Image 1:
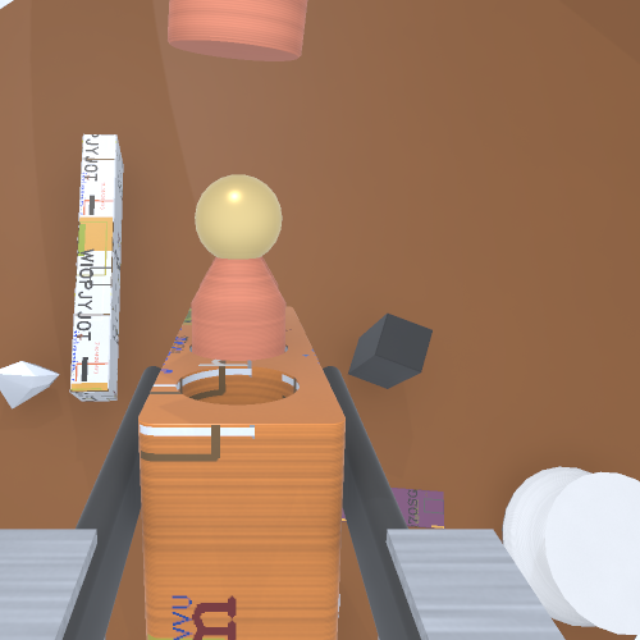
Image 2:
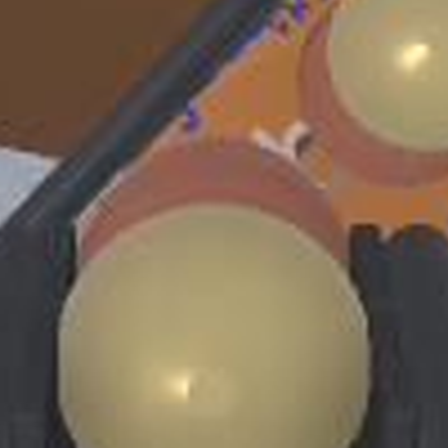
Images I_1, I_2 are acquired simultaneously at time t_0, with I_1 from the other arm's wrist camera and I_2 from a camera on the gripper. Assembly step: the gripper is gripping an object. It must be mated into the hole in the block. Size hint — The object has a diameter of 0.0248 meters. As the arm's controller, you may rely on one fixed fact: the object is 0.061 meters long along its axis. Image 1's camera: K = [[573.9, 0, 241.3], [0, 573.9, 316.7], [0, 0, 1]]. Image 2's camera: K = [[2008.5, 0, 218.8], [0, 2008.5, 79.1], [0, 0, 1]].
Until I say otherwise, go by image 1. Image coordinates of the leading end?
(234, 51)
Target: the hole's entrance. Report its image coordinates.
(237, 383)
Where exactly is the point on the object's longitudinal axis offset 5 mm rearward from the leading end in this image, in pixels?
(236, 21)
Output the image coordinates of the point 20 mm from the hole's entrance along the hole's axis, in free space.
(237, 291)
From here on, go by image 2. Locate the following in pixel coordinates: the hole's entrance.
(235, 260)
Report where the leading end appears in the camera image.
(216, 267)
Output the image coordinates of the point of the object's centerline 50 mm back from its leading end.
(213, 363)
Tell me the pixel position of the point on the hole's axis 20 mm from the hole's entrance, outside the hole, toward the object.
(237, 256)
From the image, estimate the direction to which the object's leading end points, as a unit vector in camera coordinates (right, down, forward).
[0.00, -0.04, 1.00]
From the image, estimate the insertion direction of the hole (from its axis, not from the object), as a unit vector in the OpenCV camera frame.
[0.00, 0.11, 0.99]
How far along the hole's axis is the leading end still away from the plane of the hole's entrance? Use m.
0.0655 m
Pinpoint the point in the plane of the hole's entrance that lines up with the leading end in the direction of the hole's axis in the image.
(215, 276)
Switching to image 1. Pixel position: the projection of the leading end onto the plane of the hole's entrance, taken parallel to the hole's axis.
(235, 388)
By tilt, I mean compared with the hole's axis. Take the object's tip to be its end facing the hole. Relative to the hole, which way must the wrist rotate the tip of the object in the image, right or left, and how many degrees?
Right, 5.5 degrees
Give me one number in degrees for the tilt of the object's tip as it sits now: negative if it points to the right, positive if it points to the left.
+5.5°
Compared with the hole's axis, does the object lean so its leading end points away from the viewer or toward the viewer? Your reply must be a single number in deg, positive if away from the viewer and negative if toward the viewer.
+6.7
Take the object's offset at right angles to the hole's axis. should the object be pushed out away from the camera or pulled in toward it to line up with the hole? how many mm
pushed out away from the camera, 3.2 mm
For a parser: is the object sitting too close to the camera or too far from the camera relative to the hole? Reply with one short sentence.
It is too close to the camera.
